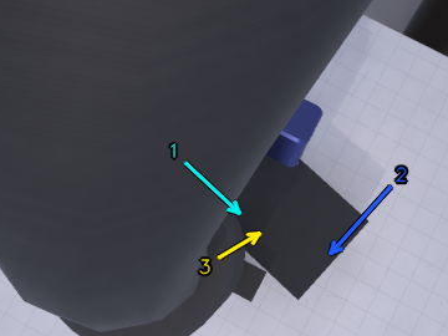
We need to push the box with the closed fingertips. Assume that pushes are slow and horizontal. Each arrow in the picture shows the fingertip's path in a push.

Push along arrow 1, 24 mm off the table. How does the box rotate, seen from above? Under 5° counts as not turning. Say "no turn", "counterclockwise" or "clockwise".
counterclockwise
